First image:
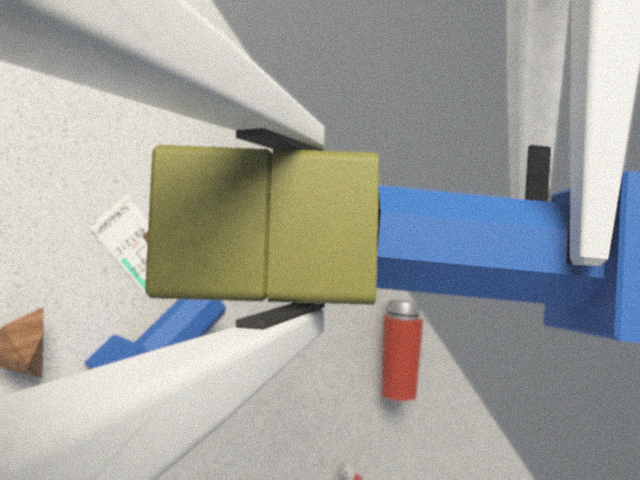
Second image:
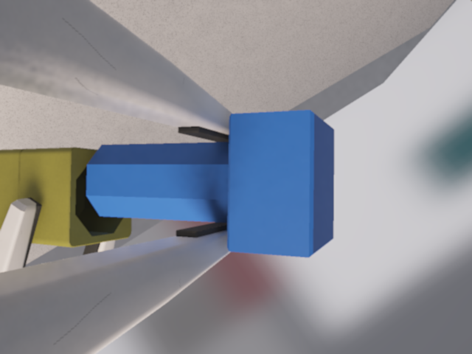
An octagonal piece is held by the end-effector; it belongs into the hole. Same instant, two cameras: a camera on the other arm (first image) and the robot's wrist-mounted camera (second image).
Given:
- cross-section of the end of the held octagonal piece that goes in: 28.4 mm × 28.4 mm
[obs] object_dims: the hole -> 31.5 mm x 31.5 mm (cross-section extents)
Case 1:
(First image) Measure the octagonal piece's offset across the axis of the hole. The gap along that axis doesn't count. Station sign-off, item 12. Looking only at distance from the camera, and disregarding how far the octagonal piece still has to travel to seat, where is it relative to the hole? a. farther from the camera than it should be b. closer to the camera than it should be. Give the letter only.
a
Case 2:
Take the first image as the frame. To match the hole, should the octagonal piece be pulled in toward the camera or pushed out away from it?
Pulled in
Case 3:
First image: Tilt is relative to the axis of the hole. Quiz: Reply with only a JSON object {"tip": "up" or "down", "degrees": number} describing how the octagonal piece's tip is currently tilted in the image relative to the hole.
{"tip": "up", "degrees": 3.4}
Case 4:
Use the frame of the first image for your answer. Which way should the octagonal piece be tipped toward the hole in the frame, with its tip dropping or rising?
dropping
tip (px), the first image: [371, 237]
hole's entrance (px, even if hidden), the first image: [367, 232]
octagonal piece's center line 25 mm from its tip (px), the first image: [457, 245]
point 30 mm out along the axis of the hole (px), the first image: [475, 236]
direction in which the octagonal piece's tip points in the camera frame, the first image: [-1.00, -0.09, -0.03]
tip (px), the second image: [109, 180]
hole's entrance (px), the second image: [104, 196]
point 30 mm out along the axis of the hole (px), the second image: [165, 198]
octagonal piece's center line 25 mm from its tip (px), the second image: [163, 181]
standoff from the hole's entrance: 2.2 mm
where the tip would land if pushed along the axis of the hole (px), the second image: [105, 180]
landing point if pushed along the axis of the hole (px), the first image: [363, 237]
